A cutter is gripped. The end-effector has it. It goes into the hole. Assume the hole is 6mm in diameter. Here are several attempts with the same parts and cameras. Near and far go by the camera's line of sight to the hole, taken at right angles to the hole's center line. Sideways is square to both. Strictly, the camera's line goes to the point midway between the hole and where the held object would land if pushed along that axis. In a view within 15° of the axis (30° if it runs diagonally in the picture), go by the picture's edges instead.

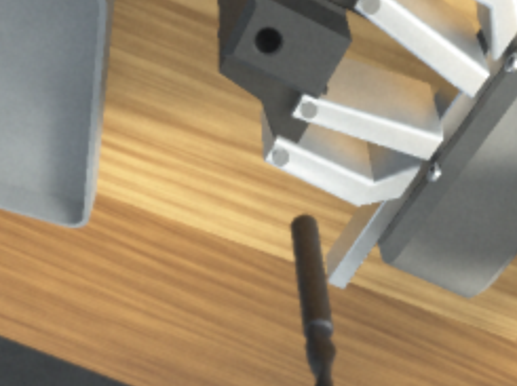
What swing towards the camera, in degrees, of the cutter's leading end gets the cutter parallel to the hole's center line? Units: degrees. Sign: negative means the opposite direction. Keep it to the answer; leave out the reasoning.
0

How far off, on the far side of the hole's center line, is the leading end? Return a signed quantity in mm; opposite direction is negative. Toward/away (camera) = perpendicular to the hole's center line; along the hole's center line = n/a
3

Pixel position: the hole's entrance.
[267, 42]

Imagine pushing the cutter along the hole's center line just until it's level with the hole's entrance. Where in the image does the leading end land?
[280, 53]

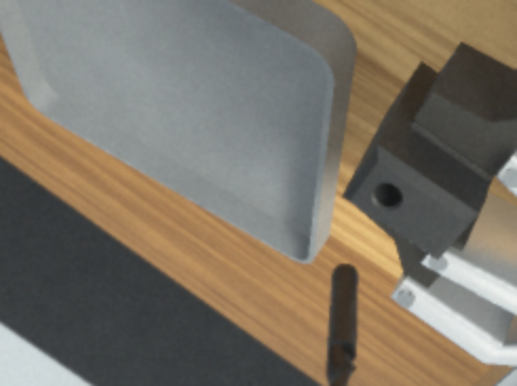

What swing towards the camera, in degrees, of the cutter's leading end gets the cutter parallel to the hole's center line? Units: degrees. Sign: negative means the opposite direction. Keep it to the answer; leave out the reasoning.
19

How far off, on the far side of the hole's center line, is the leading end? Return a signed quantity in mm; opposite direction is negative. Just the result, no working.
-2

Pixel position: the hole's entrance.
[386, 196]

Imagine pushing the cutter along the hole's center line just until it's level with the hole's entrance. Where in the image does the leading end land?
[387, 188]

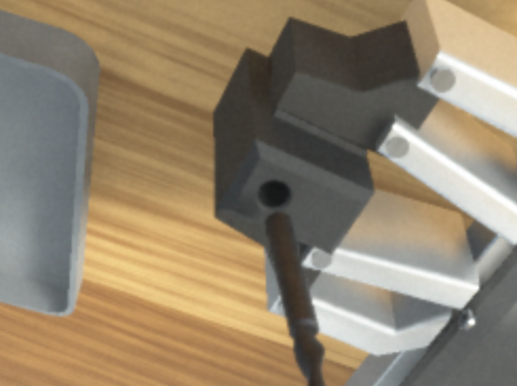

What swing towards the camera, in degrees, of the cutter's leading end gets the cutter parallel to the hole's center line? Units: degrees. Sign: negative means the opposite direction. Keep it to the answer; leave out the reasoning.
-2

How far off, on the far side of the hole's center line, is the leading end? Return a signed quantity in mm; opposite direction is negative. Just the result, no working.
2

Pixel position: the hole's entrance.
[273, 196]

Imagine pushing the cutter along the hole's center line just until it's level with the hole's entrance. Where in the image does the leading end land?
[275, 206]

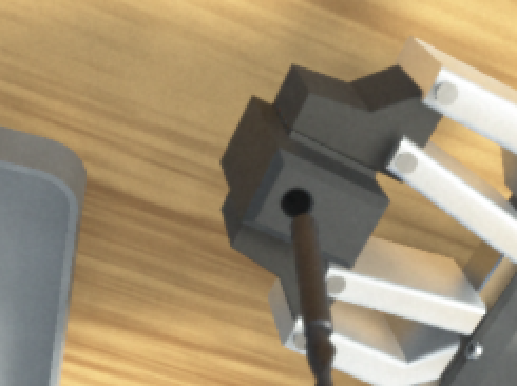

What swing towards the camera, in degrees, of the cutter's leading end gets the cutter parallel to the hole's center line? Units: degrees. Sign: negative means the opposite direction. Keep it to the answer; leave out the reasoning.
-10

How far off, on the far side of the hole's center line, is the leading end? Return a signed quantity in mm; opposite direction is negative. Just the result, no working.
0

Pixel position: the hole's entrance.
[296, 204]

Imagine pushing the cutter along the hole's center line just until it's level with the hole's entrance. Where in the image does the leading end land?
[294, 205]

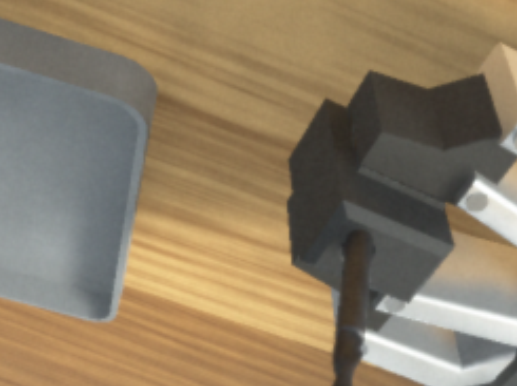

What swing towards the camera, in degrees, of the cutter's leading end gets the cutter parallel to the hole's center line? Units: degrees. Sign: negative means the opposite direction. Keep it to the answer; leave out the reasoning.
8

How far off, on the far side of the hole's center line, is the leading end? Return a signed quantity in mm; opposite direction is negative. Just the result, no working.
-3

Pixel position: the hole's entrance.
[357, 251]

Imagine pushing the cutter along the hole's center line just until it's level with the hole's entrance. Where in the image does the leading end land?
[359, 237]

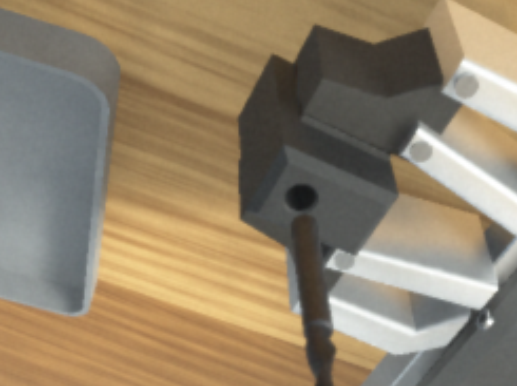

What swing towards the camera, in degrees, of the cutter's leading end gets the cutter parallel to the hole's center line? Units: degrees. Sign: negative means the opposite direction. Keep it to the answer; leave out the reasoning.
0

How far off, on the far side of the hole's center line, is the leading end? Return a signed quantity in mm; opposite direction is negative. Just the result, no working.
0

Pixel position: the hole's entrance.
[300, 199]

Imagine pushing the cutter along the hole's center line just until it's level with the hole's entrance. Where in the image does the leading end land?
[300, 199]

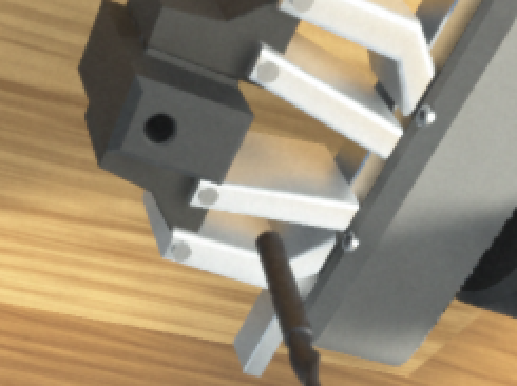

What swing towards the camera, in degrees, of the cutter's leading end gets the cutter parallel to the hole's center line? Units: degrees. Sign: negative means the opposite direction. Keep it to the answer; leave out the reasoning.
4

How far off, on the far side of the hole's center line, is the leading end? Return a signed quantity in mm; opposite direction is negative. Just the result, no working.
16

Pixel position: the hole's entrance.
[159, 130]

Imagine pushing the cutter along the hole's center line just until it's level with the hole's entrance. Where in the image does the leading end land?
[235, 174]
